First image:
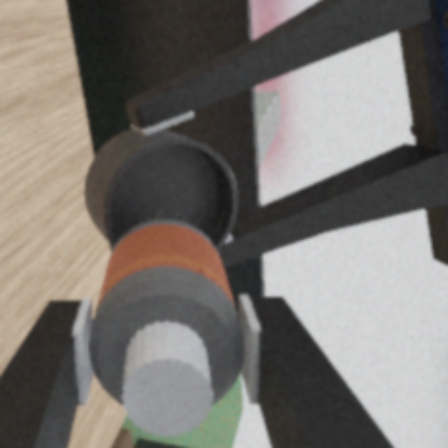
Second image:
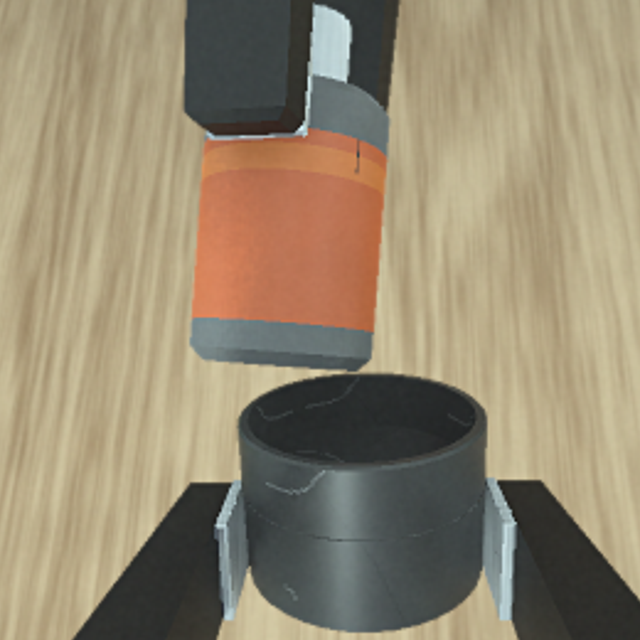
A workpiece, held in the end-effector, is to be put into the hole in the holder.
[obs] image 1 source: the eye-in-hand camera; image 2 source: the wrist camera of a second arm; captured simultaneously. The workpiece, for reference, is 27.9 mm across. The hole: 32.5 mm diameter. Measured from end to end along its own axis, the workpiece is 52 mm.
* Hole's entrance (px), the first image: (173, 209)
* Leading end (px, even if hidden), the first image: (164, 271)
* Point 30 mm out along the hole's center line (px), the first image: (227, 247)
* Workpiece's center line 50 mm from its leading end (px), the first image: (167, 390)
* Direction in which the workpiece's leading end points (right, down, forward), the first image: [0.04, -0.29, 0.96]
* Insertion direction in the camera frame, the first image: [-0.28, -0.27, 0.92]
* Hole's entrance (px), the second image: (360, 412)
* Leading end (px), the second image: (280, 365)
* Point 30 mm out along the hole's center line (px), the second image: (354, 197)
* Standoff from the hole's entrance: 4.6 mm
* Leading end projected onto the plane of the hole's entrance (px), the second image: (282, 393)
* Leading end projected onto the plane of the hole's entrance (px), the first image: (158, 265)
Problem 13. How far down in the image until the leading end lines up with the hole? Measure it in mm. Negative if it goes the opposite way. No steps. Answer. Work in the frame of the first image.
-14.3
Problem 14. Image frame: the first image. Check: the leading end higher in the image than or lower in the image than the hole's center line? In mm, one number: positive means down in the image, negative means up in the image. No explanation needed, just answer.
+14.3
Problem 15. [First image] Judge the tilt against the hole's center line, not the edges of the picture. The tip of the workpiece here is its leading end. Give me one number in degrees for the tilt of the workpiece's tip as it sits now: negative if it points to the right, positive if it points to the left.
-19°
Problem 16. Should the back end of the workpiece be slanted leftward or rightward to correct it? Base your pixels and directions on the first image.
It should be slanted rightward.
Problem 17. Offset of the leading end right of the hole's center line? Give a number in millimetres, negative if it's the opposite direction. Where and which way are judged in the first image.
-3.8
